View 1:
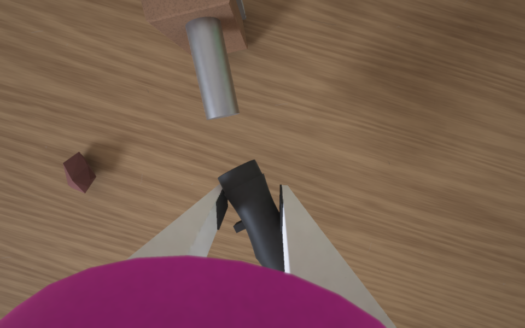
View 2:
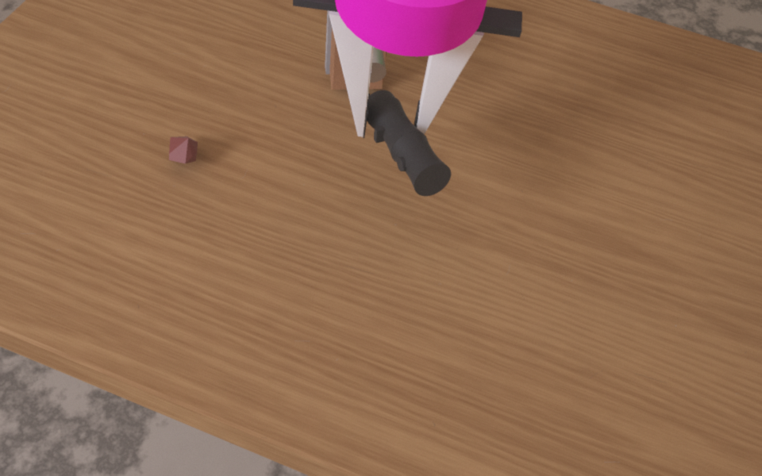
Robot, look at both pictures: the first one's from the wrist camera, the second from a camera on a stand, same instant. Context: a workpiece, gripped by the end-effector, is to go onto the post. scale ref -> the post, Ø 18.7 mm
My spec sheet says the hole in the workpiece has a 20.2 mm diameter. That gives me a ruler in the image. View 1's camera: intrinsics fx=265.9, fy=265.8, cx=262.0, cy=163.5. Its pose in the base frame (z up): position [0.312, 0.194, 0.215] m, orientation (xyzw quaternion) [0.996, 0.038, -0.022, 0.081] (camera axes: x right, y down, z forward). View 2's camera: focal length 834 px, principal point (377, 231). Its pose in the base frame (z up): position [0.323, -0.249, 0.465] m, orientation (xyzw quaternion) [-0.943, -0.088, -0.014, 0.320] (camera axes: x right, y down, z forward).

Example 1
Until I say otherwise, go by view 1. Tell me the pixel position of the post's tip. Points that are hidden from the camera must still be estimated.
(223, 116)
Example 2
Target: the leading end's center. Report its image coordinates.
(236, 168)
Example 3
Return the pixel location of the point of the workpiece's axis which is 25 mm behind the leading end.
(255, 207)
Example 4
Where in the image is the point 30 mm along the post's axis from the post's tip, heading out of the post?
(234, 168)
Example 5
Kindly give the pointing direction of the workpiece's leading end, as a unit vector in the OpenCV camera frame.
[-0.45, -0.89, 0.04]
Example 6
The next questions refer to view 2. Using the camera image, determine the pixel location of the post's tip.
(373, 72)
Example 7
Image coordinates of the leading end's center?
(378, 104)
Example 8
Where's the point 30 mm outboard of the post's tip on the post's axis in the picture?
(377, 102)
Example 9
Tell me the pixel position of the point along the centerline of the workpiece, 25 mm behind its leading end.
(393, 125)
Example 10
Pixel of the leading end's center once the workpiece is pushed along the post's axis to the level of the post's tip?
(373, 74)
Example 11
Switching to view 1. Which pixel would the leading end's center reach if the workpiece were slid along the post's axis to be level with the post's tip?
(224, 116)
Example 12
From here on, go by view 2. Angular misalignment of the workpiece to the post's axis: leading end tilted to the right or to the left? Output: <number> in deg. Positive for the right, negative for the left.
-18
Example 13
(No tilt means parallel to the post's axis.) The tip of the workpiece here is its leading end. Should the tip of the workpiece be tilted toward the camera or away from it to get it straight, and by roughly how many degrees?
Toward the camera, 6°
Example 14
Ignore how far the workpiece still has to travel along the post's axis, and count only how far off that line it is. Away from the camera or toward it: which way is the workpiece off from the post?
away
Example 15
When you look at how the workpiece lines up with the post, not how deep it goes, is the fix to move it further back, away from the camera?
No
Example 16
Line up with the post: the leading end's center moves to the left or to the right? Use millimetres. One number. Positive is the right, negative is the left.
-0.3
